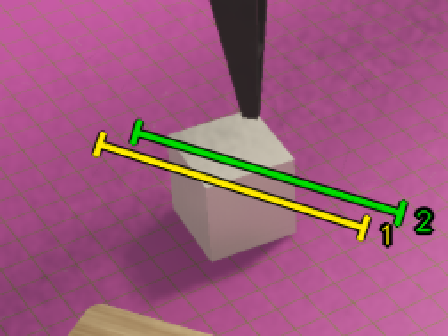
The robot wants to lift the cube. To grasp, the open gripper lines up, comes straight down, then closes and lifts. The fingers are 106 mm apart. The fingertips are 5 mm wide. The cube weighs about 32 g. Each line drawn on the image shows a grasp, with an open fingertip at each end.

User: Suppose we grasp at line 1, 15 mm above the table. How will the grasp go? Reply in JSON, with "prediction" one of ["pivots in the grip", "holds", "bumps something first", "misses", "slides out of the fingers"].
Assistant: {"prediction": "holds"}
